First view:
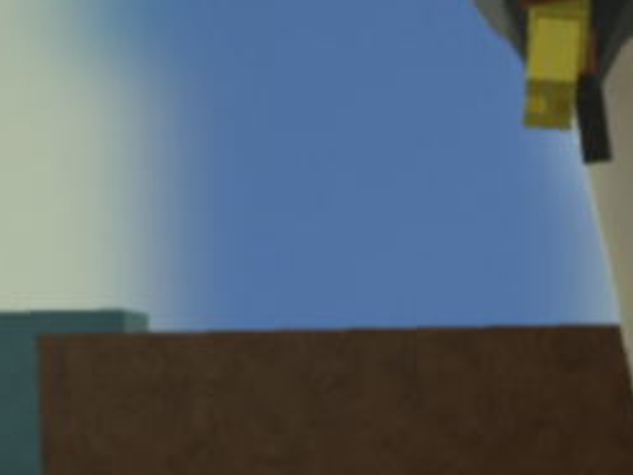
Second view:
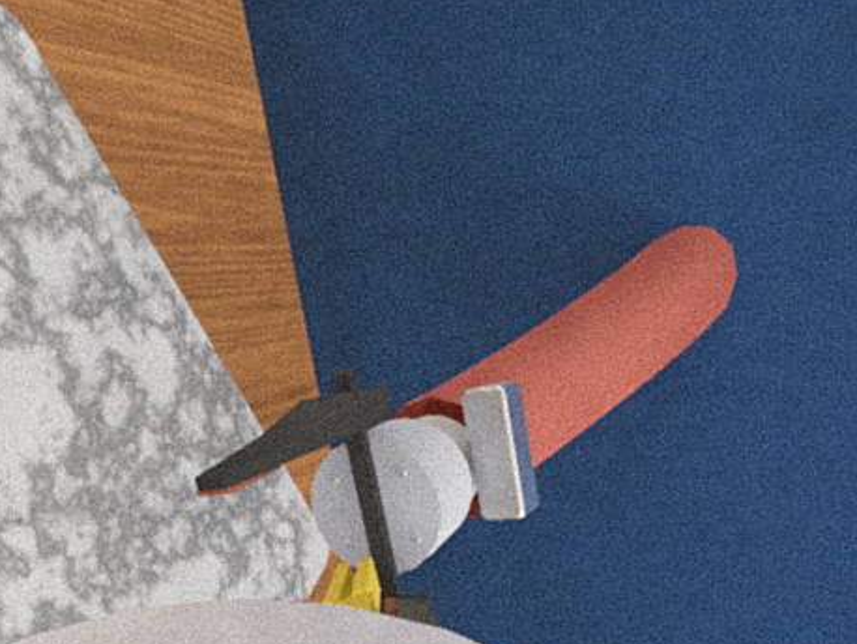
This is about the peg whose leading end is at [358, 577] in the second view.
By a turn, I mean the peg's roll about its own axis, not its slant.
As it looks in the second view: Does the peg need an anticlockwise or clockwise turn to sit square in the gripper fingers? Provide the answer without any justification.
Clockwise

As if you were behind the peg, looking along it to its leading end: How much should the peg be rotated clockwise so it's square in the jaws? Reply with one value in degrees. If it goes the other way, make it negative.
13.5

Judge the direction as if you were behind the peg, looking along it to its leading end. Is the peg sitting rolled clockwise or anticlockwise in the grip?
Anticlockwise
